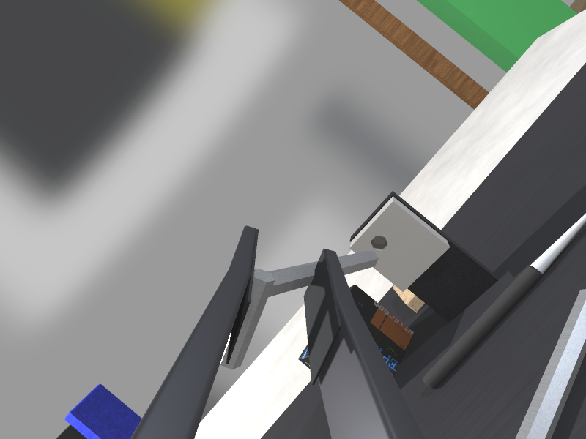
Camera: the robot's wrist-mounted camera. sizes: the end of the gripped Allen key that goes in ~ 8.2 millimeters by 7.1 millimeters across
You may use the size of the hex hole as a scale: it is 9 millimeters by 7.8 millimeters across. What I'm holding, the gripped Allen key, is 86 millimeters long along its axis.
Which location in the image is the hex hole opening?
[379, 243]
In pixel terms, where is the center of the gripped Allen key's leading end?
[370, 258]
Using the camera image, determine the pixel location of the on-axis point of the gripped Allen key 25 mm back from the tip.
[345, 264]
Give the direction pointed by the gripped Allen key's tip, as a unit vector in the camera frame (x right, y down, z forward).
[0.59, -0.02, 0.81]
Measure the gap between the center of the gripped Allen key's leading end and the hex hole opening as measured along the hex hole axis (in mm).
23
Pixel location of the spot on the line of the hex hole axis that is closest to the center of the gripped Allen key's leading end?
[378, 259]
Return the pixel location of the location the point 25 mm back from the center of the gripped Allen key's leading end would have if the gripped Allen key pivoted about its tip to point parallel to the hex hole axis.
[368, 280]
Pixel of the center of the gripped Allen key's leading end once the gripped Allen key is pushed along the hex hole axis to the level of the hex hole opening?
[372, 242]
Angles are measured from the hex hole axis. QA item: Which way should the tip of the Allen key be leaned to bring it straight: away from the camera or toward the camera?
The tip should be leaned 12° toward the camera.
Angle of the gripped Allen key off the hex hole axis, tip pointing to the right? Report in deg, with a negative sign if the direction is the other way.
23
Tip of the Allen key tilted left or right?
Right
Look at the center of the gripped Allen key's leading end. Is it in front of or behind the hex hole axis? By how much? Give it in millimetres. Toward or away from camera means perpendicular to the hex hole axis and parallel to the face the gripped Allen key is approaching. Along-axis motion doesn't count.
0 mm
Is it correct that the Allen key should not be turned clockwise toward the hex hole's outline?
No
